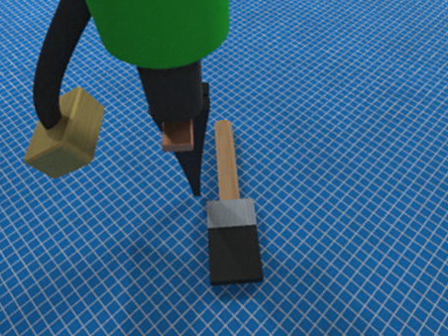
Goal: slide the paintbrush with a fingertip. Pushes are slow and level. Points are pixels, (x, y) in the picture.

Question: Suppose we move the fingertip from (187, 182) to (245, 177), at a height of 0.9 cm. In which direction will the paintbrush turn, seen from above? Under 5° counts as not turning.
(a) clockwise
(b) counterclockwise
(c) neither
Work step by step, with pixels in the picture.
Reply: In the picture, it goes mostly right.
The center of mass is at (229, 204).
The push's line passes above the center of mass.
Pushing right, above the center of mass, turns it clockwise.
Answer: a
